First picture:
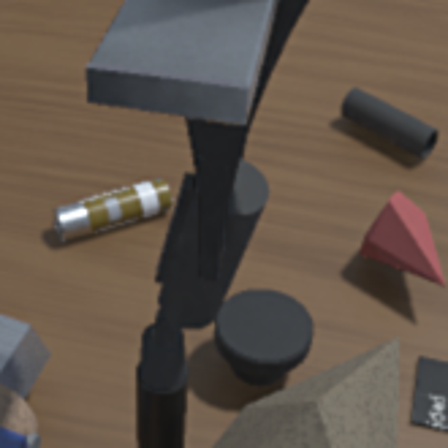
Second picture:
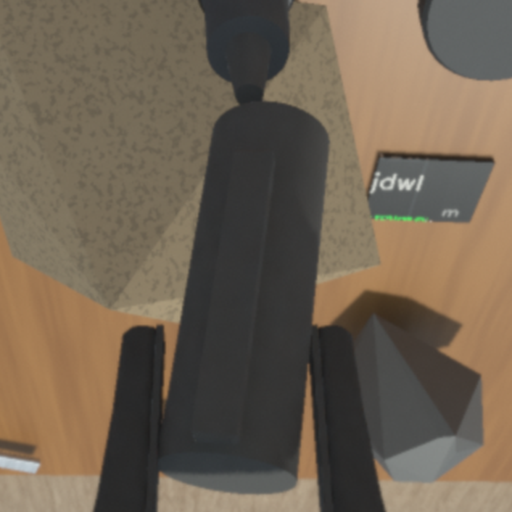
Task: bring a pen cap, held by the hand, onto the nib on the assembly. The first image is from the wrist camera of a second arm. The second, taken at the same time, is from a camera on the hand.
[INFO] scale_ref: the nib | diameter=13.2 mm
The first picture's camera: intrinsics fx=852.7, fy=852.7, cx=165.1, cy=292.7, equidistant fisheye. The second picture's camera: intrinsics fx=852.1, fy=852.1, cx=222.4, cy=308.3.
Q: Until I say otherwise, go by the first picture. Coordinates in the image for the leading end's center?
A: (188, 303)

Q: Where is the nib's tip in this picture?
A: (163, 313)

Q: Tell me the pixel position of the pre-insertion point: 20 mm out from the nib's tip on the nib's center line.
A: (165, 259)

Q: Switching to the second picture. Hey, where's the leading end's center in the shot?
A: (270, 138)

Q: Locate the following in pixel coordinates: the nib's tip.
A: (249, 95)

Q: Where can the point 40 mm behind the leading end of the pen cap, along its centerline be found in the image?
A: (235, 405)

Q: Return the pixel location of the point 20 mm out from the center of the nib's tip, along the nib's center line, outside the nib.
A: (252, 201)

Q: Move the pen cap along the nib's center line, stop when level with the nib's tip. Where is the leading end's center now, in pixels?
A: (270, 129)

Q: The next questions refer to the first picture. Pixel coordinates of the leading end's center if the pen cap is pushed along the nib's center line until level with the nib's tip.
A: (188, 308)

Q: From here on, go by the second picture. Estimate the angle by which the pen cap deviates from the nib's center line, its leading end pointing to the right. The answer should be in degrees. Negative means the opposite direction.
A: 8

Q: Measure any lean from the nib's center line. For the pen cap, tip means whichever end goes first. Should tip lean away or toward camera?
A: away

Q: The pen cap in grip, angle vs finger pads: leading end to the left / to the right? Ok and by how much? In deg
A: right, 8°

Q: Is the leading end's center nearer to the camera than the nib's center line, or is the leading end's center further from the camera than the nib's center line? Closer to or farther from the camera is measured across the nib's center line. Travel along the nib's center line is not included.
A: further

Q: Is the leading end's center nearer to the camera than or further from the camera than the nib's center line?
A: further
